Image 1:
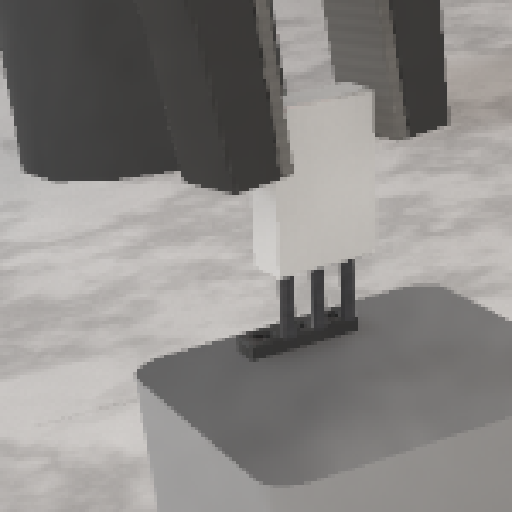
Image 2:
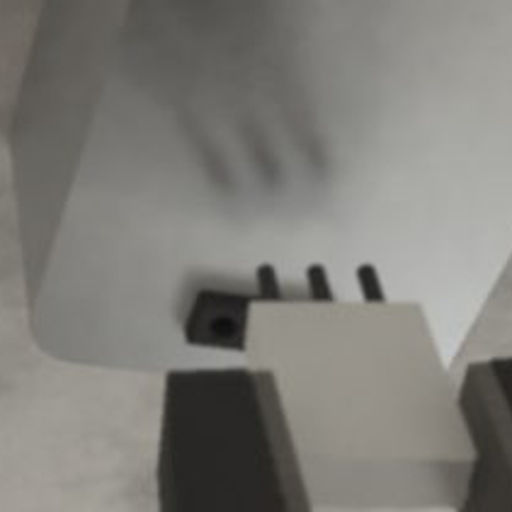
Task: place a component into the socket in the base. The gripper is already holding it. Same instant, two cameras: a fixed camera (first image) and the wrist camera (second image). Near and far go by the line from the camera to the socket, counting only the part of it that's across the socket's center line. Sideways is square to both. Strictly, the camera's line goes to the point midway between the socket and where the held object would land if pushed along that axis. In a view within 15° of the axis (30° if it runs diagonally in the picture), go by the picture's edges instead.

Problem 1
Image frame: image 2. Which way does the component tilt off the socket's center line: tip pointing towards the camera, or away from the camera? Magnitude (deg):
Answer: away, 6.9°
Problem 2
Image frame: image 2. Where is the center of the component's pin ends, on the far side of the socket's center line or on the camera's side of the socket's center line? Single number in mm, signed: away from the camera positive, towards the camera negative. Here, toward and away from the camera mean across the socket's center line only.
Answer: -9
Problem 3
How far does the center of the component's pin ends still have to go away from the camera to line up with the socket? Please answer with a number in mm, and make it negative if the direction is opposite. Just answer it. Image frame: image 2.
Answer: +9
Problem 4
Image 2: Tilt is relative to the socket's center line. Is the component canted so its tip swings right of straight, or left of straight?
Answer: Right
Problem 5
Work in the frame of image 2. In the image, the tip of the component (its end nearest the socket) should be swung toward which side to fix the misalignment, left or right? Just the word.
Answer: left
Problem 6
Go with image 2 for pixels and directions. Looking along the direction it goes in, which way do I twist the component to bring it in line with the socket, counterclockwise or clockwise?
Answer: Twist it 12.7° clockwise.
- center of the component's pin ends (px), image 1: (318, 327)
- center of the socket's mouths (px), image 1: (296, 324)
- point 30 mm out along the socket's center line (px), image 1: (264, 122)
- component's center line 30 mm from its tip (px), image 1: (311, 116)
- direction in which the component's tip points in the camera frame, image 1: [0.01, 0.98, 0.20]
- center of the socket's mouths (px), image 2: (267, 334)
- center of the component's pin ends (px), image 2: (315, 271)
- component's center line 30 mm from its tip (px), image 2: (368, 461)
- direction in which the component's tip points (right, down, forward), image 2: [0.06, -0.58, 0.81]
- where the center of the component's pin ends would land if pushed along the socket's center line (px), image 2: (310, 255)
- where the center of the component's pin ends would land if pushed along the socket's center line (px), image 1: (321, 345)
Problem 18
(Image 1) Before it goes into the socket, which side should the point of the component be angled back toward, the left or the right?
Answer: It should be angled back toward the right.
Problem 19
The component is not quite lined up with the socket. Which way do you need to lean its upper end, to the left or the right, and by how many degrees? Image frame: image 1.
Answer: To the left, 6.5°
